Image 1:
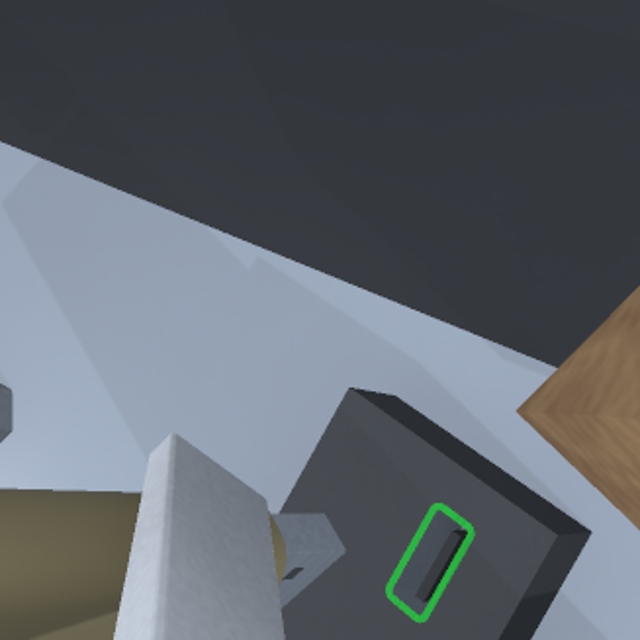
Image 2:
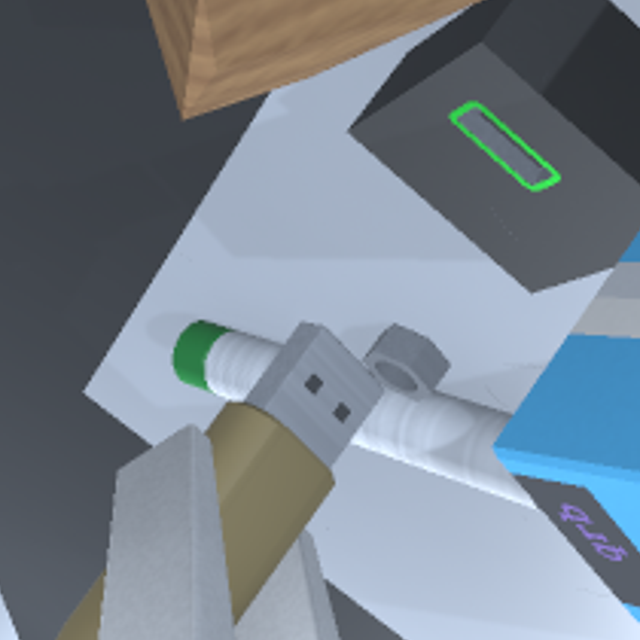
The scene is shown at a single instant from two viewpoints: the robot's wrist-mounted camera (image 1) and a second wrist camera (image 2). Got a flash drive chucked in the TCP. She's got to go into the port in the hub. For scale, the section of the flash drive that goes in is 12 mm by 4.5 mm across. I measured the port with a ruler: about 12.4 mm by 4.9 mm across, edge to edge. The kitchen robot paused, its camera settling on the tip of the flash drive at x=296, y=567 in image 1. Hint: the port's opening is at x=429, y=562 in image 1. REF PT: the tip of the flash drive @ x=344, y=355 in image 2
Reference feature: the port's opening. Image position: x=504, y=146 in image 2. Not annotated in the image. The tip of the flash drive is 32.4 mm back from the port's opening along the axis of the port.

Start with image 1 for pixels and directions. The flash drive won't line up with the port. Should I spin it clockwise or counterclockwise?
Spin it 20° counterclockwise.

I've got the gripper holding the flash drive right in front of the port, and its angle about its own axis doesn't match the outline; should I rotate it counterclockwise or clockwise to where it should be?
Rotate it 20° counterclockwise.

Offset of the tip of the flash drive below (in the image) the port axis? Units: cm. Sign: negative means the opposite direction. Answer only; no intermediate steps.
-0.10

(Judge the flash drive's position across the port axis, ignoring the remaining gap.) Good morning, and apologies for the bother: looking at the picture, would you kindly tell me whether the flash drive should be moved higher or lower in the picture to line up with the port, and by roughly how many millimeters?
Lower, by 1.0 mm

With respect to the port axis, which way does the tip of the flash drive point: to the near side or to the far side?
Near side

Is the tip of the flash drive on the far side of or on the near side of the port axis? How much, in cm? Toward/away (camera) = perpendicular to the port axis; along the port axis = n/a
0.04 cm to the far side

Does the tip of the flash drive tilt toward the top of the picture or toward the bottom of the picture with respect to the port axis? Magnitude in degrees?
1° down
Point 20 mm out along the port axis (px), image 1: x=356, y=570
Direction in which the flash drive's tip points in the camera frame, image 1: [0.58, 0.25, 0.78]
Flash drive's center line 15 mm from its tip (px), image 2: x=267, y=461
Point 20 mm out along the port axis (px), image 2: x=411, y=274
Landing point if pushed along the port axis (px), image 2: x=497, y=146
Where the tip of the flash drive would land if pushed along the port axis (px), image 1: x=425, y=553

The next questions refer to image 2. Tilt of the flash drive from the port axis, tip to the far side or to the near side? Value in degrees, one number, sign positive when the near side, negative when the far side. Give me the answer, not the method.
4
